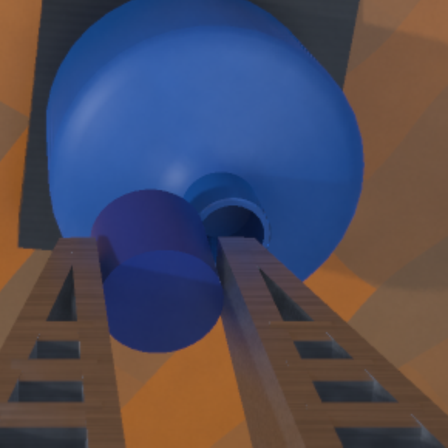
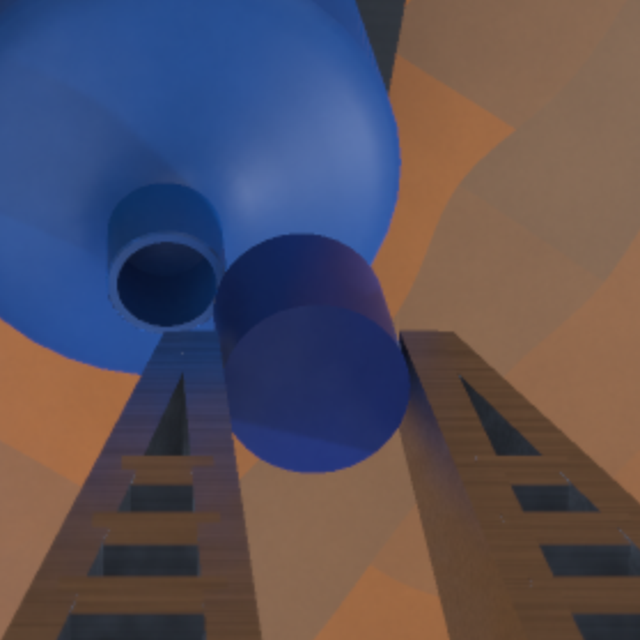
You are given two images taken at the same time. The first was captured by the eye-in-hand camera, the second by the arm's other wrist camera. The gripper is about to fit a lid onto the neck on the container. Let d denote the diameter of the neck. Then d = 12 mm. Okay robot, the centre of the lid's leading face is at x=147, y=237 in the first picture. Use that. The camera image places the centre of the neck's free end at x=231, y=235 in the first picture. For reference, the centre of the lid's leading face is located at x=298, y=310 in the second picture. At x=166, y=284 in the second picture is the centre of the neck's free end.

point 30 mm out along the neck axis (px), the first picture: x=279, y=351
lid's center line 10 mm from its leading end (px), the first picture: x=155, y=279
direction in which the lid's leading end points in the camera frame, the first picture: [-0.01, -0.39, 0.92]
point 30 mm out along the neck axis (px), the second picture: x=174, y=493
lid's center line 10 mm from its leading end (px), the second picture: x=309, y=361
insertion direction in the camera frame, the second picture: [0.01, -0.40, 0.92]
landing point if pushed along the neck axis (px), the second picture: x=295, y=295
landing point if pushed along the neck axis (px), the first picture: x=145, y=229

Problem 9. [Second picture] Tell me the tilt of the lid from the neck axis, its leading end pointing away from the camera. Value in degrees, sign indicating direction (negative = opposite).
7

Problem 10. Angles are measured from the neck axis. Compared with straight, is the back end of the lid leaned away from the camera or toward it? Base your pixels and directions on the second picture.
Toward the camera

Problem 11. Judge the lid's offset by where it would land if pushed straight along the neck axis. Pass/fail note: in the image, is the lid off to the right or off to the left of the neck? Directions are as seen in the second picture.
Off to the right

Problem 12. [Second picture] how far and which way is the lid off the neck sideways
12.6 mm right

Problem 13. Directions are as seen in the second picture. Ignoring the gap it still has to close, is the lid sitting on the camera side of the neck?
No

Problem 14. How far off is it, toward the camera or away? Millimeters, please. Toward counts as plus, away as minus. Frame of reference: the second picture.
-2.7 mm

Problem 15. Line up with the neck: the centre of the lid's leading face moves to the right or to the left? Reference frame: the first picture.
right
